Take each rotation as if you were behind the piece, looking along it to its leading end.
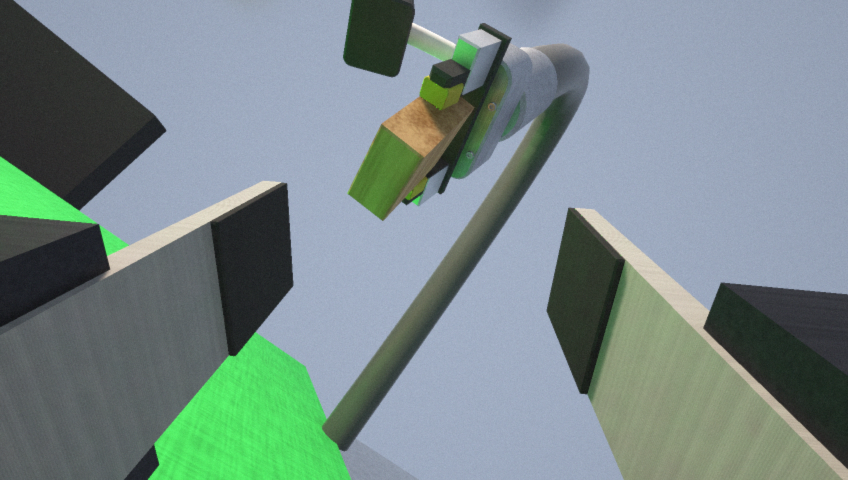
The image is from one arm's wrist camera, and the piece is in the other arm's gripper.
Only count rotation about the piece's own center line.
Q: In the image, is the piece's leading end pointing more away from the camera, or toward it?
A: toward
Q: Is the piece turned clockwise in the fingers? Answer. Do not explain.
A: no
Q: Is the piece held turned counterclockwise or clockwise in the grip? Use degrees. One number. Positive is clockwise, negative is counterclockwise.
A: -11
